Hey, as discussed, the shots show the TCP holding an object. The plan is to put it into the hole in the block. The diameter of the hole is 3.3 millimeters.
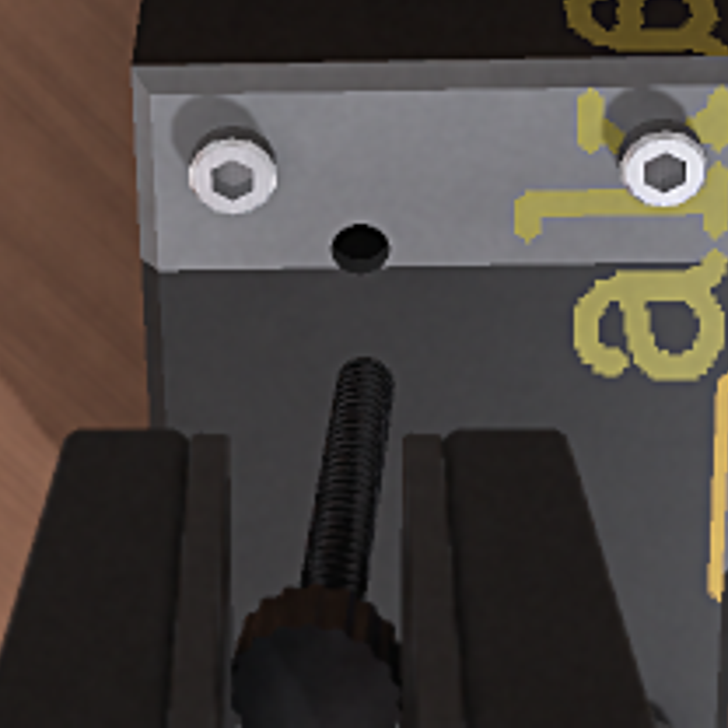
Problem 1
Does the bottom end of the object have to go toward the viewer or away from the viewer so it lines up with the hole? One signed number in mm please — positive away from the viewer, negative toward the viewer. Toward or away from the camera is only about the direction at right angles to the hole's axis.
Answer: 1.6

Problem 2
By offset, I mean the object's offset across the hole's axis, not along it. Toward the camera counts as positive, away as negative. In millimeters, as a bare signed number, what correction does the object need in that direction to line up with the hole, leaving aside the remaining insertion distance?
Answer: -1.6

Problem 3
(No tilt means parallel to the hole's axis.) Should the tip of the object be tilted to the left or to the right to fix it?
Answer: The tip should be tilted to the left.

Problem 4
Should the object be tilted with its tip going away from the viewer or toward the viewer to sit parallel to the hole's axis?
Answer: Toward

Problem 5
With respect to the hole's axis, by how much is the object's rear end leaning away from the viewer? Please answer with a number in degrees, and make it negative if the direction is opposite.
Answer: -4
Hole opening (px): [360, 249]
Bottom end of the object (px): [366, 381]
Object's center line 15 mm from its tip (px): [328, 618]
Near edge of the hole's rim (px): [359, 224]
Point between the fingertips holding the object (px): [316, 616]
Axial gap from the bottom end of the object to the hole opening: 11.9 mm
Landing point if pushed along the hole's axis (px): [361, 224]
